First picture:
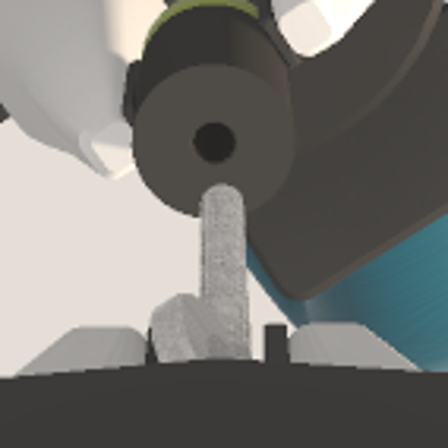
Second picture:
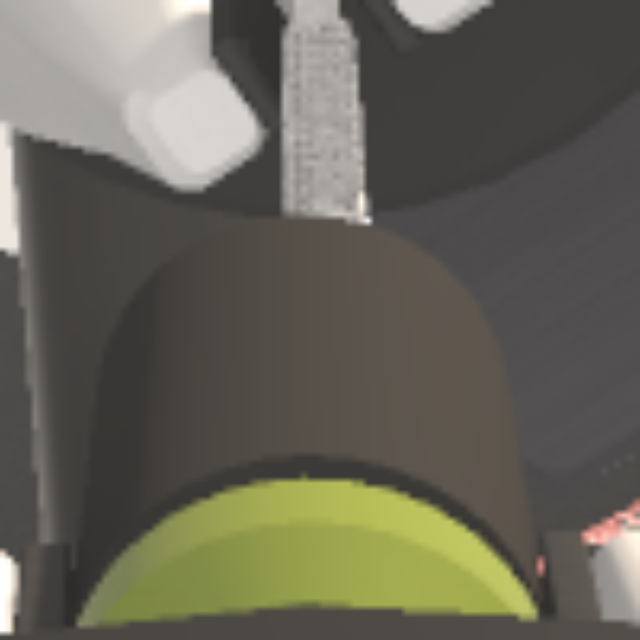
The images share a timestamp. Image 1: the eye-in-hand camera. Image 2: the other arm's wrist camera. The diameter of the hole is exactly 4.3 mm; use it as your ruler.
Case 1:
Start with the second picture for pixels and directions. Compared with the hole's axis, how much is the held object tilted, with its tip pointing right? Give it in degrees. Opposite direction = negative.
0.0
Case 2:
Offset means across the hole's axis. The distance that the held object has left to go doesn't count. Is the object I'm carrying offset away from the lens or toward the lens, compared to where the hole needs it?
It's offset away from the lens.
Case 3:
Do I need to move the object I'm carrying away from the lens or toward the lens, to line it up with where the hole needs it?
I need to move it toward the lens.
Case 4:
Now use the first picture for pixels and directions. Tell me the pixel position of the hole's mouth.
[213, 143]
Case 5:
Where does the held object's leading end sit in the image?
[222, 203]
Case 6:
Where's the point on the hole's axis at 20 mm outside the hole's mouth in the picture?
[214, 214]
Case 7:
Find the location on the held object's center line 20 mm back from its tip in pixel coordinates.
[223, 292]
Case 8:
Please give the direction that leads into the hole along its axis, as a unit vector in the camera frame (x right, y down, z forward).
[-0.05, -0.39, 0.92]
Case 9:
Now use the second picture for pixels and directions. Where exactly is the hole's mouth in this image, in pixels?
[302, 409]
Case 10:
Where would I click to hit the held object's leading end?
[327, 248]
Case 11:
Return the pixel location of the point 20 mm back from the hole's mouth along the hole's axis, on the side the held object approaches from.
[298, 239]
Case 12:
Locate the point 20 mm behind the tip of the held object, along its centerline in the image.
[321, 113]
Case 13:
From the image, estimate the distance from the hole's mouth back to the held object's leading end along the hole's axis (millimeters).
20.7
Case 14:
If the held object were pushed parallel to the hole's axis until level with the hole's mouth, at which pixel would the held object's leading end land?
[335, 425]
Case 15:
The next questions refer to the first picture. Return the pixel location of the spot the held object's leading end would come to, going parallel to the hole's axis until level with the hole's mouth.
[220, 130]
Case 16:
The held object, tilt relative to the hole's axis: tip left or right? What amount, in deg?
0.0 degrees
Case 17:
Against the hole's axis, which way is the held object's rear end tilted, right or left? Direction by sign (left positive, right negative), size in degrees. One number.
0.0
